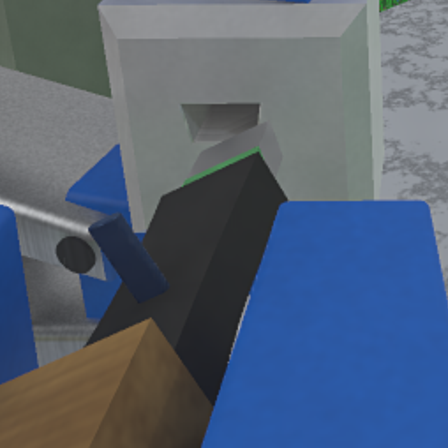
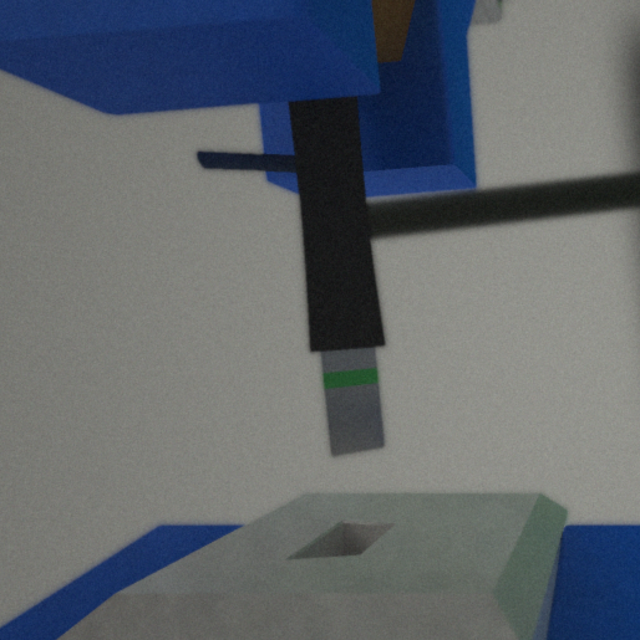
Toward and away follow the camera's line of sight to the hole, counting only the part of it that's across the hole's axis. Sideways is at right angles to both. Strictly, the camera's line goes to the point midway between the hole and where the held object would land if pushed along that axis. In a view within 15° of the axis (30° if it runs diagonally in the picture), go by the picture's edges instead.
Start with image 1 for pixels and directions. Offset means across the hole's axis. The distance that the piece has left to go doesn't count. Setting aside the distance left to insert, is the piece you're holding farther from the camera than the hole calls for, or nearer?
Nearer
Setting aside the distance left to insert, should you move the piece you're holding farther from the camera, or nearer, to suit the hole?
Farther
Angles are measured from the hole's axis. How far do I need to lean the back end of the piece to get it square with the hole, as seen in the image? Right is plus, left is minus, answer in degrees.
2°
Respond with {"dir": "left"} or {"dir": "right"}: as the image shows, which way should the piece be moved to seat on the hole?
{"dir": "left"}
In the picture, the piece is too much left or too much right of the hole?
Too much right
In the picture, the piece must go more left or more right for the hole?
More left
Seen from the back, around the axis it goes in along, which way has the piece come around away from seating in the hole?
Counterclockwise
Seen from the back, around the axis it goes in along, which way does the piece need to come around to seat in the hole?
Clockwise
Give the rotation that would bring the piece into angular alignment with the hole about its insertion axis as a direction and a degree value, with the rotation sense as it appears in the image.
clockwise 26 deg
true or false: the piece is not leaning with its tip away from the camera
false
